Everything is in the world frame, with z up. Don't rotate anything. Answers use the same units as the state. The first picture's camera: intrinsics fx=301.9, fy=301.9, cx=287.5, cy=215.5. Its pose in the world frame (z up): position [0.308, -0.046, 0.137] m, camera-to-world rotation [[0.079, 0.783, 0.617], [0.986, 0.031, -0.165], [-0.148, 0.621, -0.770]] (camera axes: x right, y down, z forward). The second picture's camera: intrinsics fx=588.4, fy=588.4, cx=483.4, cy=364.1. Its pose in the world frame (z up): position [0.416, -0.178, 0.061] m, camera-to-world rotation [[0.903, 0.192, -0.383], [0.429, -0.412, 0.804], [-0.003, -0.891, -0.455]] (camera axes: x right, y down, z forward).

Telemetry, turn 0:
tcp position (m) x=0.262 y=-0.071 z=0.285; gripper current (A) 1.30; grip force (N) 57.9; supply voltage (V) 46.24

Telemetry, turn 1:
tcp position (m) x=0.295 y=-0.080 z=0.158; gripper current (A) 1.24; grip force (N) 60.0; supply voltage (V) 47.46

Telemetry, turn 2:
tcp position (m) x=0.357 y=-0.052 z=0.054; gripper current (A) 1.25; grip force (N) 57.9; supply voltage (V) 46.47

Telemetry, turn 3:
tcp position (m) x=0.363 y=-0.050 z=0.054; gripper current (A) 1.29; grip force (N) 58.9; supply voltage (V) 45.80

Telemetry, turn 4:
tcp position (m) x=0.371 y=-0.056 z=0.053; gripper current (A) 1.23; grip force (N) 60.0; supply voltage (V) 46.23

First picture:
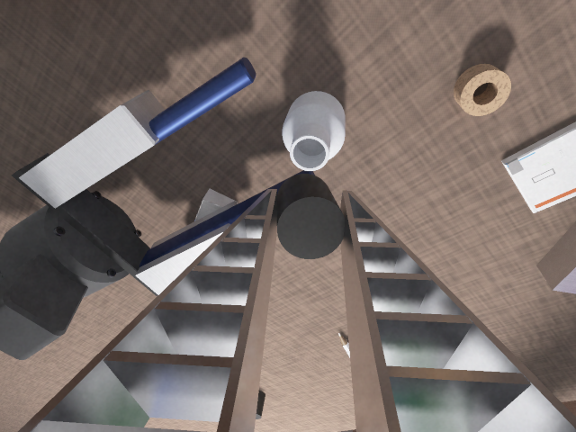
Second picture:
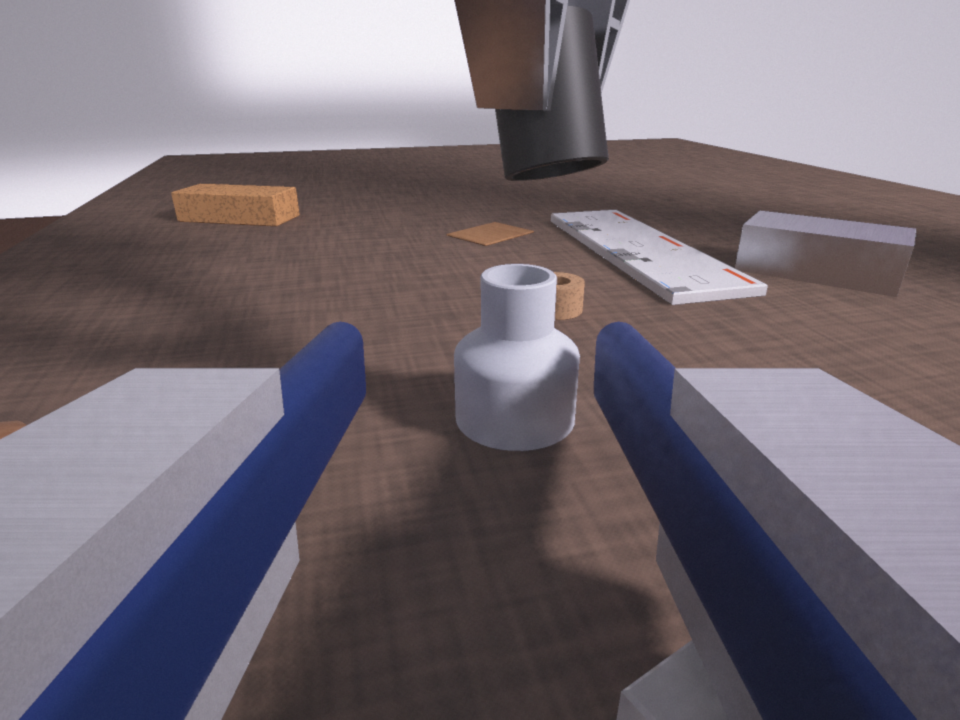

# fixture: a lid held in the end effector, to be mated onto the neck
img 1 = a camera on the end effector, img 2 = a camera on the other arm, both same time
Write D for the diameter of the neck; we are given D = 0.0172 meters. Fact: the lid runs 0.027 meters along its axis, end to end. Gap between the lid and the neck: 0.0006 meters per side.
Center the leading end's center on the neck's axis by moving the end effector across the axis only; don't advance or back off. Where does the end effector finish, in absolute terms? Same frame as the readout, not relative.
x=0.363 y=-0.056 z=0.053
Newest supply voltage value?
46.23 V
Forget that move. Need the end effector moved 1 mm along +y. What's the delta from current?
x=0.000 y=0.001 z=0.000
